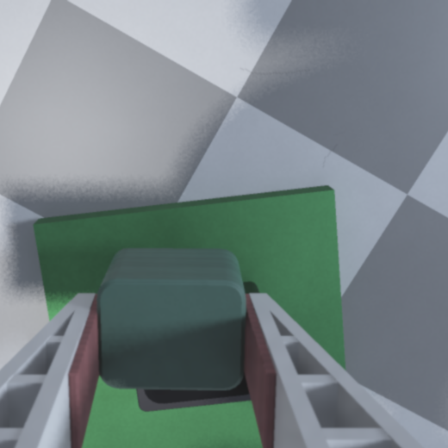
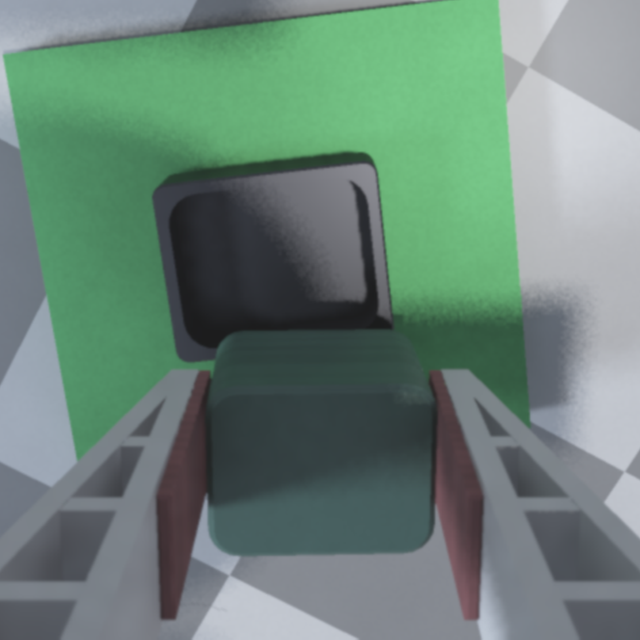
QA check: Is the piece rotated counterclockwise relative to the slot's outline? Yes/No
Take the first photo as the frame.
No
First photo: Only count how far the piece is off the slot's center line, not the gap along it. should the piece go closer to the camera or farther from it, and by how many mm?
farther from the camera, 19.5 mm
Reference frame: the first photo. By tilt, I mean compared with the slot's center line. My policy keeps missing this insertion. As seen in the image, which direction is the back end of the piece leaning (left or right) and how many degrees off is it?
Left, 2 degrees
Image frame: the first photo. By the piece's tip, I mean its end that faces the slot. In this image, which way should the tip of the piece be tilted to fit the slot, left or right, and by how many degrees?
Left, 2 degrees
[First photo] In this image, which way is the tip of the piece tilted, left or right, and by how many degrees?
Right, 2 degrees
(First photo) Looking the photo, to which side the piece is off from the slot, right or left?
Left
